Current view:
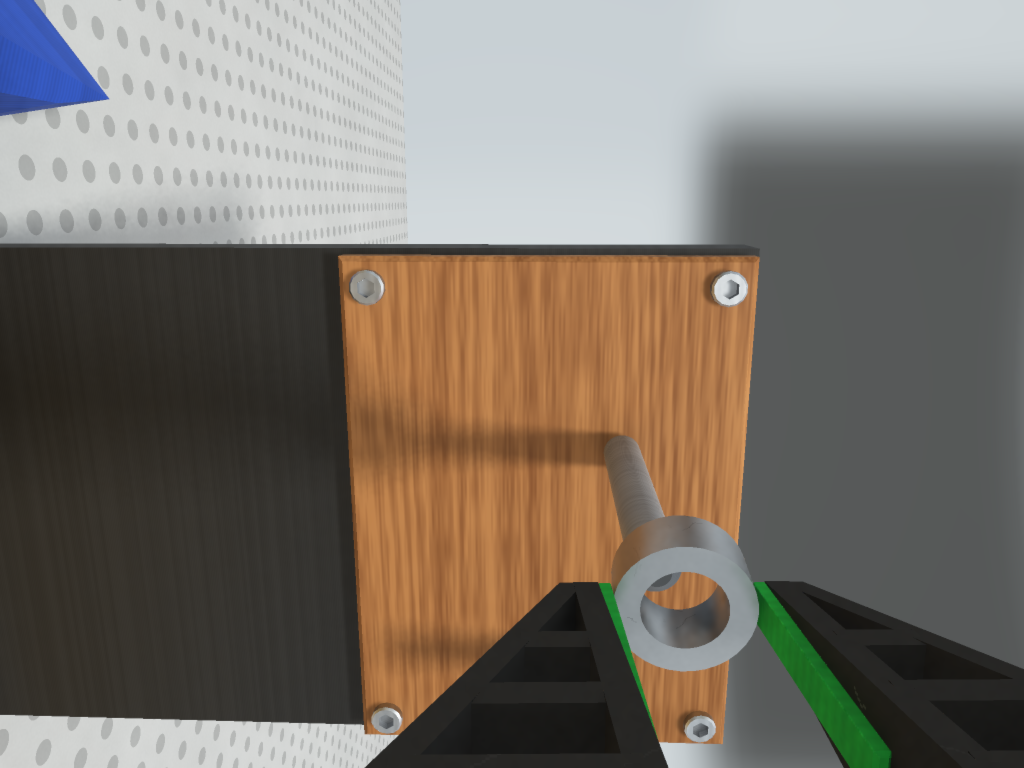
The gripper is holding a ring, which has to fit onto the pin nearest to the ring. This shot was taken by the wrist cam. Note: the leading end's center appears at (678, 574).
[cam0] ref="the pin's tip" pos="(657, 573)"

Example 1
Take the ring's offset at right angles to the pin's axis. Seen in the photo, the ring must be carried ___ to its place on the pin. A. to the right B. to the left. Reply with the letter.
B

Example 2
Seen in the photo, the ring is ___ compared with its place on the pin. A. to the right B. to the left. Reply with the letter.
A

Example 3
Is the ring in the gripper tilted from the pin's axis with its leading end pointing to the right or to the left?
Right

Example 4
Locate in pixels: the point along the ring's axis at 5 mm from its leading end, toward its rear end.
(682, 596)

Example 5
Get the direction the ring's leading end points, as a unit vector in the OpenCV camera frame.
[0.10, -0.30, 0.95]

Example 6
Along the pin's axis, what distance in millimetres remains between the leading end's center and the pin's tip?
2.4 mm

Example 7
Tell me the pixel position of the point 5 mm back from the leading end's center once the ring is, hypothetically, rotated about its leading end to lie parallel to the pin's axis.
(685, 594)

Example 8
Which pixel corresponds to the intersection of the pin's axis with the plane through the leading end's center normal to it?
(660, 582)

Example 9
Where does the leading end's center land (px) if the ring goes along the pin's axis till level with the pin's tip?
(674, 565)
